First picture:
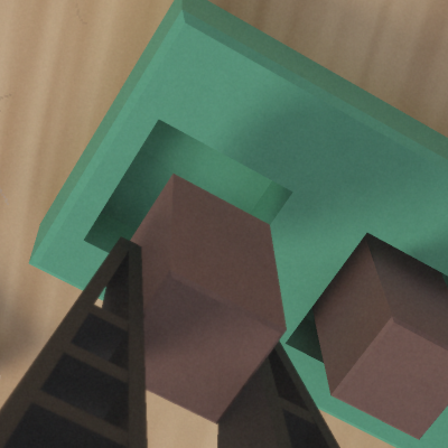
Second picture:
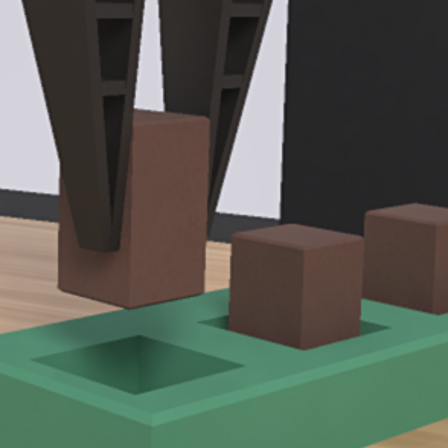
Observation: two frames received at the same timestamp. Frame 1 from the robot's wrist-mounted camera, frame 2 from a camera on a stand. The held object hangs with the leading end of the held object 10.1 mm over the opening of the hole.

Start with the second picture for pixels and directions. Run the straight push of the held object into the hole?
Yes. It's lined up and straight, so slide it straight in.
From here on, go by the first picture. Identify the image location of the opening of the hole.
[187, 216]
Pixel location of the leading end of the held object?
[193, 240]
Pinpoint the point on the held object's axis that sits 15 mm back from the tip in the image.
[193, 298]
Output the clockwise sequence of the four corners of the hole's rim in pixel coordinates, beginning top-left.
[158, 118], [293, 191], [213, 306], [83, 240]
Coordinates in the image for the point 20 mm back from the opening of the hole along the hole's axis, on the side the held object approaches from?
[186, 286]
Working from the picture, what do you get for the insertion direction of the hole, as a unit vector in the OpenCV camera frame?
[0.01, -0.36, 0.93]
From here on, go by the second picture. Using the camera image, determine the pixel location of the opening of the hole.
[137, 362]
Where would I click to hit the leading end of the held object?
[130, 293]
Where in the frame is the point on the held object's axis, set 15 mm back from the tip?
[133, 193]
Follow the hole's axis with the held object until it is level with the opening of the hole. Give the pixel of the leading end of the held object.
[129, 360]
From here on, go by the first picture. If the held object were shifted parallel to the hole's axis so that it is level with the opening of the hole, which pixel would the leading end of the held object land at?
[192, 207]
